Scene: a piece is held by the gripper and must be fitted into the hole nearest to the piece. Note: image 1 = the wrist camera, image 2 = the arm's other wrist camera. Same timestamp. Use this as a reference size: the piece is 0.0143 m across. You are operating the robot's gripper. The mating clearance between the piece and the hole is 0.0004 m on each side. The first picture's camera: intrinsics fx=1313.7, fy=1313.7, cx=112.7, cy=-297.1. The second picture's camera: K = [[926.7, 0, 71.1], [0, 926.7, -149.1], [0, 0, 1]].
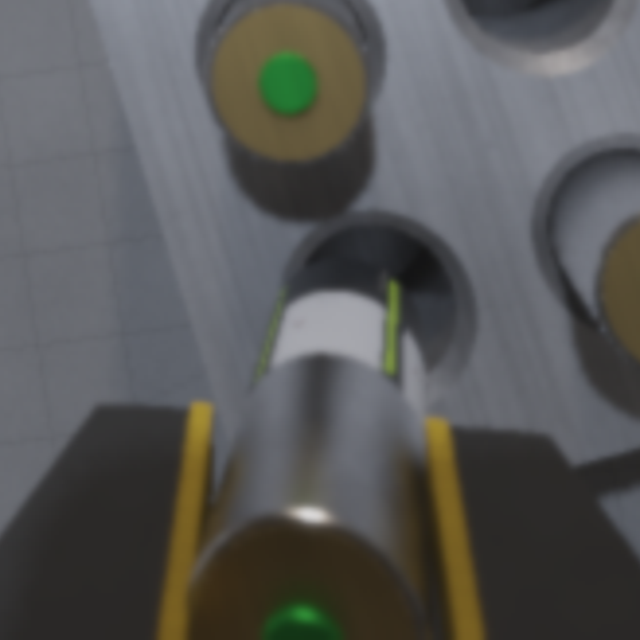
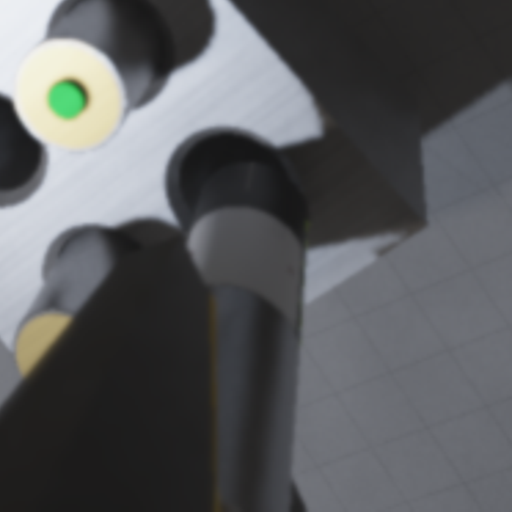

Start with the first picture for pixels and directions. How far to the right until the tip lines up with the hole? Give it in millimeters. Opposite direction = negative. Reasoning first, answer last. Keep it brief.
Tip at (346, 335), hole at (376, 312)
Gap along the axis ≈ 0.7 mm
Pushed straight in, it lands at (346, 332)
Its miss has a component of 32.3 px to the left
Scale that way ≈ 10.71 px/mm
Offset = 32.3 / 10.71 = 3.0 mm
Answer: 3.0
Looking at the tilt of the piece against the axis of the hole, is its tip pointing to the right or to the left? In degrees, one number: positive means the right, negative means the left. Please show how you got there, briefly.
Tip at (346, 335)
30 mm back along its center line: (326, 483)
If it were straight, that would be at (361, 484)
The difference has a component of 34.1 px to the left
At about 14.07 px/mm, that's 34.1 / 14.07 = 2.4 mm
Its back end leans asin(2.4 / 30) = 5° that way, so its tip points to the right
Answer: 5
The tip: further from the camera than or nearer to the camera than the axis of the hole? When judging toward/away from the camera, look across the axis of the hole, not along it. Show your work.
The first picture: tip at (346, 335), hole at (376, 312)
The second picture: tip at (253, 209), hole at (231, 191)
Let g be the gap along the axis, d the offset away from the first picture's camera, and s the offset to the right in the first picture
s ≈ -3.0 mm
In the first picture it looks 1.7 mm out along the axis: 0.31 g + 0.95 d + 0.03 s = 1.7
In the second picture it looks 1.1 mm out along the axis: 0.5 g - 0.63 d - 0.59 s = 1.1
Solving: g = 0.7 mm, d = 1.6 mm
Answer: further
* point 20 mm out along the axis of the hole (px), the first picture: (390, 397)
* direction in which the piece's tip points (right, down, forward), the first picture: [0.22, 0.11, 0.97]
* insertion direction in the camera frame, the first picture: [0.14, 0.12, 0.98]
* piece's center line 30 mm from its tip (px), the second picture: (225, 381)
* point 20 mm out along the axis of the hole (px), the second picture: (203, 278)
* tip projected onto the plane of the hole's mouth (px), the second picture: (254, 207)
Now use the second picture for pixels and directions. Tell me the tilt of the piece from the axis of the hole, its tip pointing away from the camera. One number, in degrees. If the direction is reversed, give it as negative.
-3
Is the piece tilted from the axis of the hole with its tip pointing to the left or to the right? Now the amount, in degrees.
left, 3°
